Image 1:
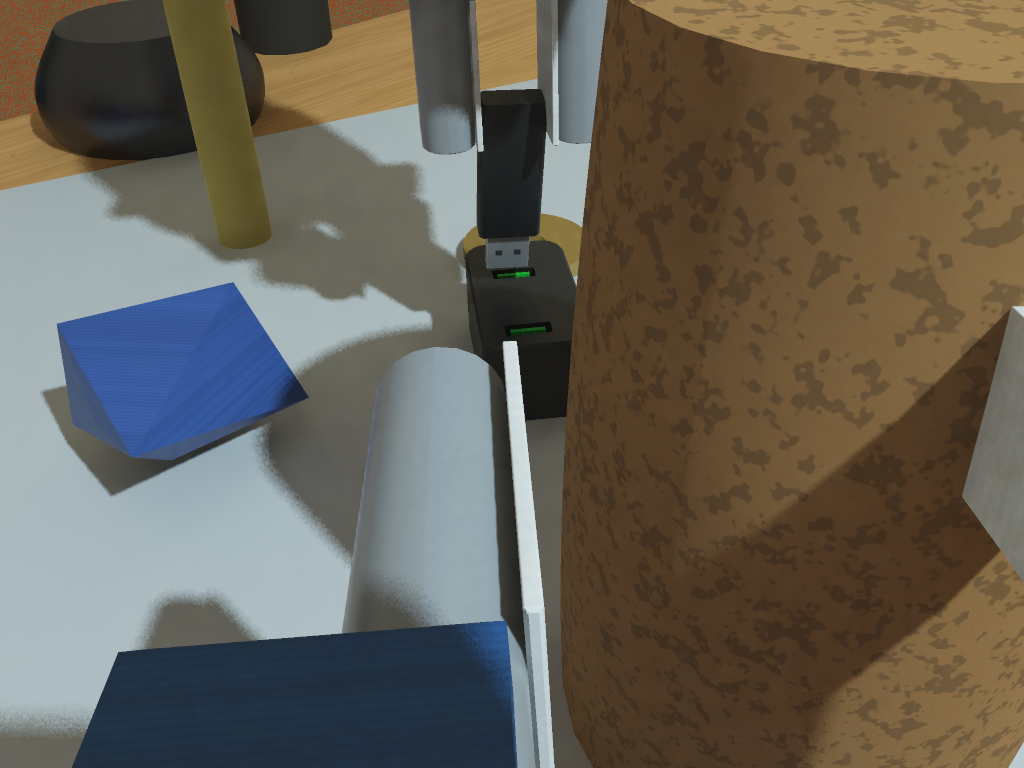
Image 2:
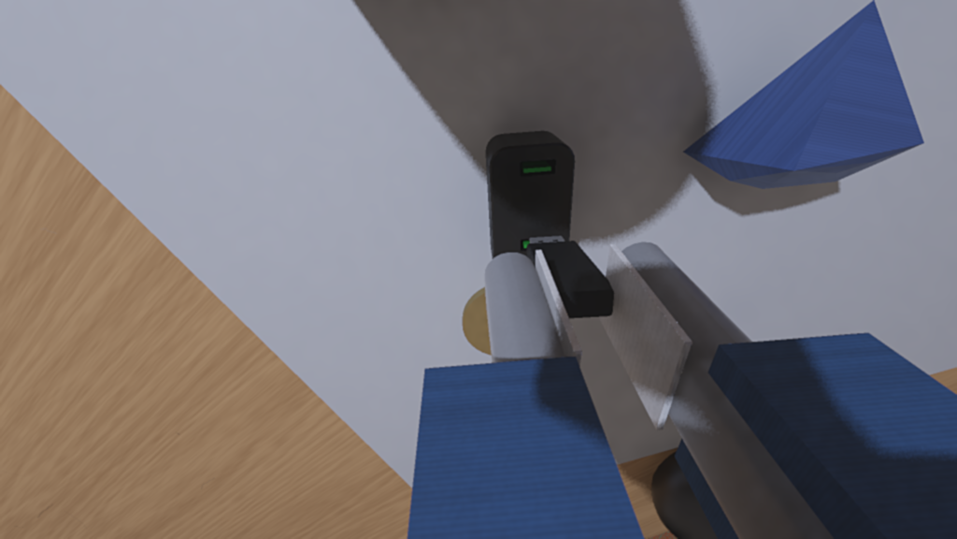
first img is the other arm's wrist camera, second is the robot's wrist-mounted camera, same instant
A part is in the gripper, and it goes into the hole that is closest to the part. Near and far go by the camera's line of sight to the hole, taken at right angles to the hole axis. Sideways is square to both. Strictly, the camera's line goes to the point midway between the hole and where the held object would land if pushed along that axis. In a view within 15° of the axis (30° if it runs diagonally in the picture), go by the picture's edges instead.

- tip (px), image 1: (506, 263)
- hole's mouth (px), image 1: (513, 273)
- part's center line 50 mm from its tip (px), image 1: (512, 106)
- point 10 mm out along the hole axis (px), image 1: (512, 243)
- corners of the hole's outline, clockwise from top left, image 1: (491, 270), (533, 267), (536, 275), (493, 279)
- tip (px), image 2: (545, 242)
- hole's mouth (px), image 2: (536, 244)
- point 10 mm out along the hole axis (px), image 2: (541, 256)
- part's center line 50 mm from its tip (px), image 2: (578, 300)
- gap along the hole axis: 5 mm
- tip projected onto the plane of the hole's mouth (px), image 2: (542, 236)
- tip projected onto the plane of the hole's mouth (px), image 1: (506, 279)

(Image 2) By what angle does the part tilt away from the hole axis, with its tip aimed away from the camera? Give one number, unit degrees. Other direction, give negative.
9

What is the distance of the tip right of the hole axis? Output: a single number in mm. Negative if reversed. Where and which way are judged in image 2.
3

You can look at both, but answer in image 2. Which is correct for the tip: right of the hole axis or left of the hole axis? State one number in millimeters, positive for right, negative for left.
3

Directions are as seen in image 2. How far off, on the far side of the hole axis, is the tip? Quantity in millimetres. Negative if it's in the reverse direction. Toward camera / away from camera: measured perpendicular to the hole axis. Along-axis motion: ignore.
-2

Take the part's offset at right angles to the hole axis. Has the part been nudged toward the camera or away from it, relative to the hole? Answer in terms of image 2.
Toward it

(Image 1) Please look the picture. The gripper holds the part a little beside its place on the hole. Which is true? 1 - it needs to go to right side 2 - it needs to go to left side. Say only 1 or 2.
1
